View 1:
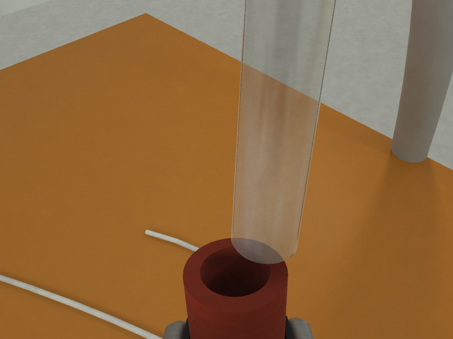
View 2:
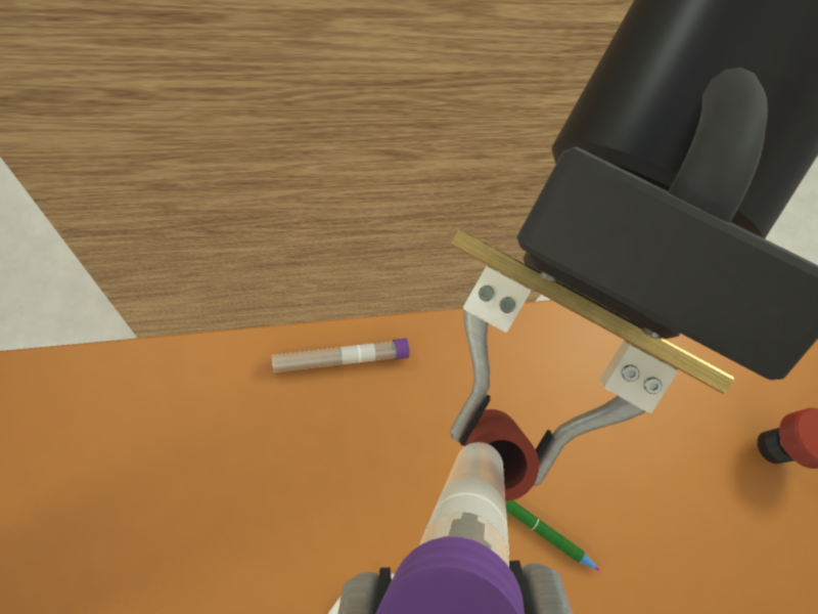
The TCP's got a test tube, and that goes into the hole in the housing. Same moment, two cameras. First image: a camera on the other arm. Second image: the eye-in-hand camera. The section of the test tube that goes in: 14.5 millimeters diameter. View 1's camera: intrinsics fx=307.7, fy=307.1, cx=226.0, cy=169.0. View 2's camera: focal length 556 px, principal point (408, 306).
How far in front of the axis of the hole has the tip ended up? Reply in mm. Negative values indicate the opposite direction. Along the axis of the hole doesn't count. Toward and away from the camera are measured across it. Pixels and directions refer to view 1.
-4
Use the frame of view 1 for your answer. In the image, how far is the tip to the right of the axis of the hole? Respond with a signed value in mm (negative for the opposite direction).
6
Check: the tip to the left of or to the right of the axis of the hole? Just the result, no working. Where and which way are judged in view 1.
right
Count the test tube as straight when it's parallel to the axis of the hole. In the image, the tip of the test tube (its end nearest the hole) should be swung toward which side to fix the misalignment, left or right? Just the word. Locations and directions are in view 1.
right
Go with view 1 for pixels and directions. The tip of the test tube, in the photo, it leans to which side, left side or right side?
left
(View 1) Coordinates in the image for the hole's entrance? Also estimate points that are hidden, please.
(235, 269)
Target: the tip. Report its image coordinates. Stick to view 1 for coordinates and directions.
(263, 244)
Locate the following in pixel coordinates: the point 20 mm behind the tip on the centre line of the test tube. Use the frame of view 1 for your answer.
(272, 160)
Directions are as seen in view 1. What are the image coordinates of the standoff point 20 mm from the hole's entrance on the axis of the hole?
(232, 188)
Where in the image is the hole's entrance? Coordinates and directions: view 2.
(502, 464)
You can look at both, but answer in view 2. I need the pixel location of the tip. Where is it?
(479, 465)
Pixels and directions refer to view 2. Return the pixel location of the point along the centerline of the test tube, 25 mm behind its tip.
(476, 482)
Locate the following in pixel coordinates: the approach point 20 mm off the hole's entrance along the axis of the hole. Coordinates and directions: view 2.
(508, 479)
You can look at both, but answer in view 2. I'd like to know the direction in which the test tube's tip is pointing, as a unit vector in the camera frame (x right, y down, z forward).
[0.15, 0.10, 0.98]
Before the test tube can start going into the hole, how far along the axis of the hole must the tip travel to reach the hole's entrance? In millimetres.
4 mm
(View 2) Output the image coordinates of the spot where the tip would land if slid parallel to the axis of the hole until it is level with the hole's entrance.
(478, 463)
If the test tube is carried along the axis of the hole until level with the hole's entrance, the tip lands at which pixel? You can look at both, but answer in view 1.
(263, 258)
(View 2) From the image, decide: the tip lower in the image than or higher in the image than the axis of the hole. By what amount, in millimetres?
0 mm
